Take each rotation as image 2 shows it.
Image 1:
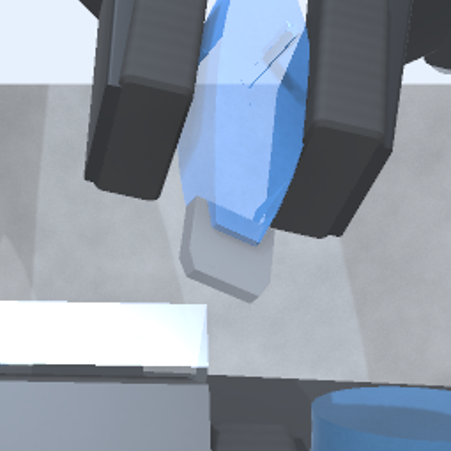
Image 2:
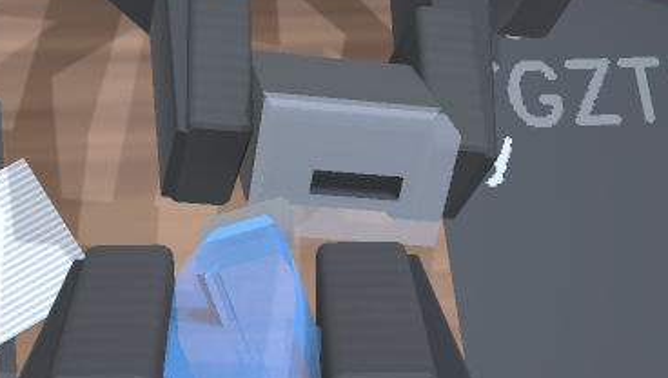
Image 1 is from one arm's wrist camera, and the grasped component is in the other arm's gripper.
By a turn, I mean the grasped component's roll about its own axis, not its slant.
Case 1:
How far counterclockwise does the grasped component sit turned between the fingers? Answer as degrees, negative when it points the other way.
17

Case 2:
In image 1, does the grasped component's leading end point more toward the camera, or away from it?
toward

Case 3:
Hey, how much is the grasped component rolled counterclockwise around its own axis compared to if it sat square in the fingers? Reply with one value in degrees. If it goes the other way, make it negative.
17
